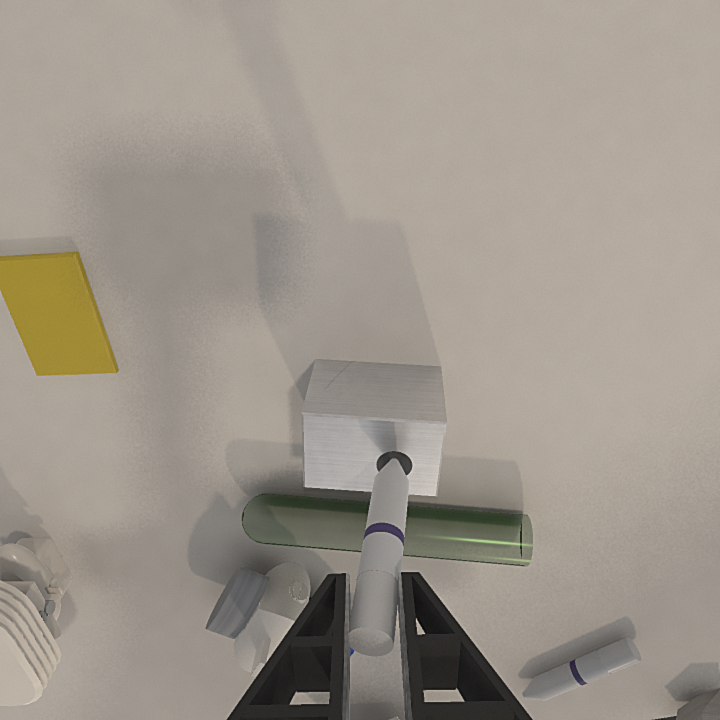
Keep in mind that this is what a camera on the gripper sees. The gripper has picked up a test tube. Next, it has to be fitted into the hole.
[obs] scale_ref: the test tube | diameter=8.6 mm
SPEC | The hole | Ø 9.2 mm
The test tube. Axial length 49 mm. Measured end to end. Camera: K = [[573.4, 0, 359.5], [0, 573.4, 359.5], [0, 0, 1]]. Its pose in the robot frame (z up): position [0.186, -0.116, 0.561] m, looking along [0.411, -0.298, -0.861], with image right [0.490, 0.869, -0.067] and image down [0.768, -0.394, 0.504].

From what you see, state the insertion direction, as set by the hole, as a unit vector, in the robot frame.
[0.00, 0.00, -1.00]
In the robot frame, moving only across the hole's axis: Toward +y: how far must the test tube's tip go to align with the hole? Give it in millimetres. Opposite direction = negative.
-0.7
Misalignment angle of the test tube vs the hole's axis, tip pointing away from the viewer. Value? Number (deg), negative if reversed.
-1.0
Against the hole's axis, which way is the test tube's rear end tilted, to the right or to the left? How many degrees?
4.2° left
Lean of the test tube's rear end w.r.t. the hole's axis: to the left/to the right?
Left
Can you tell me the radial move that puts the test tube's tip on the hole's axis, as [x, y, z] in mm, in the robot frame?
[1.2, -0.7, 0.0]
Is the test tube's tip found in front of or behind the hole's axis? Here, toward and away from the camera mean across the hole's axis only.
In front
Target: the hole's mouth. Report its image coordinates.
(394, 465)
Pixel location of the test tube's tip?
(394, 461)
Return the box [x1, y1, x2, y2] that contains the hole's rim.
[376, 451, 412, 479]
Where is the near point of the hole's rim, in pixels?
(394, 451)
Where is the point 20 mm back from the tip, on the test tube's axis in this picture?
(386, 521)
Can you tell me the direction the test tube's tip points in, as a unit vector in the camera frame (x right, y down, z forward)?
[0.14, -0.52, 0.85]
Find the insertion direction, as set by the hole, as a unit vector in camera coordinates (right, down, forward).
[0.07, -0.50, 0.86]
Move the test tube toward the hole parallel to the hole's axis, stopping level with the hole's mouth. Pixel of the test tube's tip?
(394, 461)
